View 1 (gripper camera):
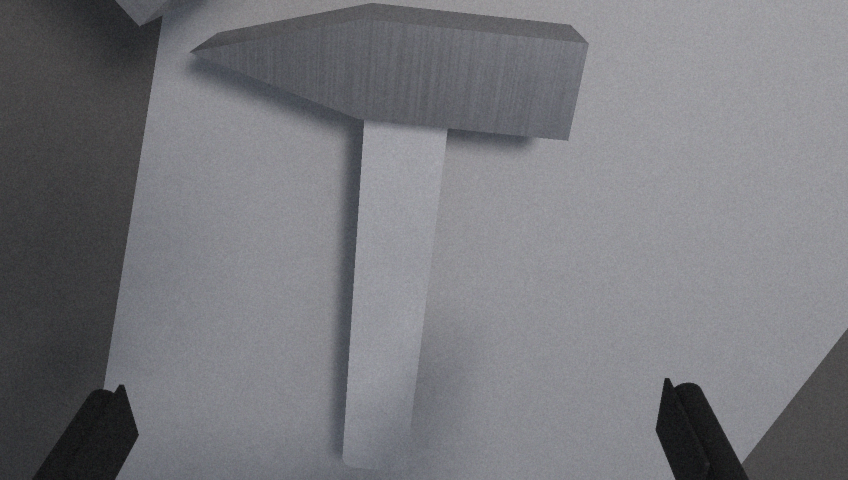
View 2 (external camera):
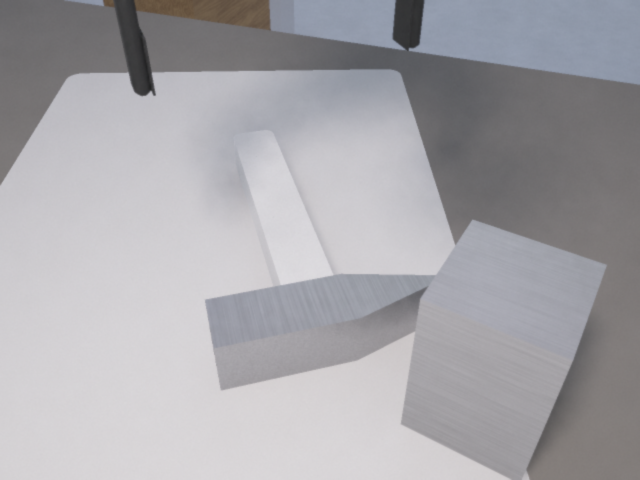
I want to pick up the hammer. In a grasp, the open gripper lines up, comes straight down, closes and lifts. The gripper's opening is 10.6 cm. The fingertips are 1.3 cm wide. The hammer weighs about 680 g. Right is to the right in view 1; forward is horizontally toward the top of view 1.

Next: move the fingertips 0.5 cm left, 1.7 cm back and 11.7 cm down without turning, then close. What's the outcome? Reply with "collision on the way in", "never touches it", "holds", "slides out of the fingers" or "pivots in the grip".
pivots in the grip

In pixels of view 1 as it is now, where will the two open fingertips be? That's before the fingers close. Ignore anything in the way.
(252, 225) and (542, 220)

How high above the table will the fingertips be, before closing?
0.8 cm

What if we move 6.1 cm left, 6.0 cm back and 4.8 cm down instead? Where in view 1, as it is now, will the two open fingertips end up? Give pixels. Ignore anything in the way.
(35, 450) and (379, 447)

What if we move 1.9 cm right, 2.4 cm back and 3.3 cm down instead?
(272, 395) and (680, 390)
